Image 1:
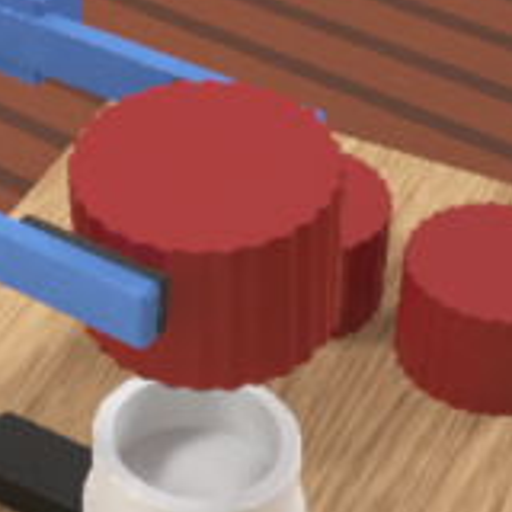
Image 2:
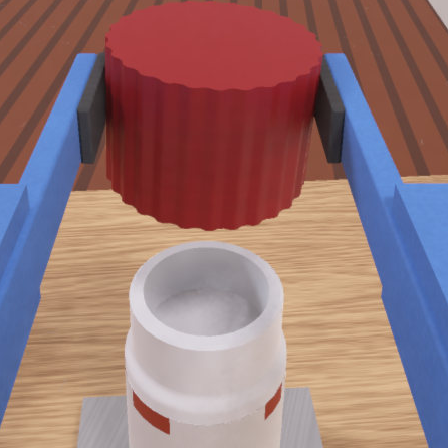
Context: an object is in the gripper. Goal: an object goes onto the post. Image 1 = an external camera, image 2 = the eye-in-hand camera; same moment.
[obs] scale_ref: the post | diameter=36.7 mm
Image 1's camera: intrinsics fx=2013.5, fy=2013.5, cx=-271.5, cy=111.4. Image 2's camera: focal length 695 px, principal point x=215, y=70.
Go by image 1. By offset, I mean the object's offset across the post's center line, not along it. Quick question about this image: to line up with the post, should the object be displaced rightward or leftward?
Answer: It should be displaced leftward.

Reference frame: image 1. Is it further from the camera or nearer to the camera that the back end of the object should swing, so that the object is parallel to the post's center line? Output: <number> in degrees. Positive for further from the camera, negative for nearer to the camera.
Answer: 1
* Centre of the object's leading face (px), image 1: x=207, y=299
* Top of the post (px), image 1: x=195, y=435
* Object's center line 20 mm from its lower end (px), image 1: x=204, y=210
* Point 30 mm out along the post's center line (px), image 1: x=200, y=312
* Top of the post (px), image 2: x=206, y=288
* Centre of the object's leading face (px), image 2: x=205, y=166
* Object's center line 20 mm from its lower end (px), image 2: x=211, y=86
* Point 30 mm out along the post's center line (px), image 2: x=208, y=181
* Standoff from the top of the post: 33.2 mm
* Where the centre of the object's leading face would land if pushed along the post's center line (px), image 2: x=204, y=285
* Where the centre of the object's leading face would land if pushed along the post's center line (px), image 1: x=202, y=435
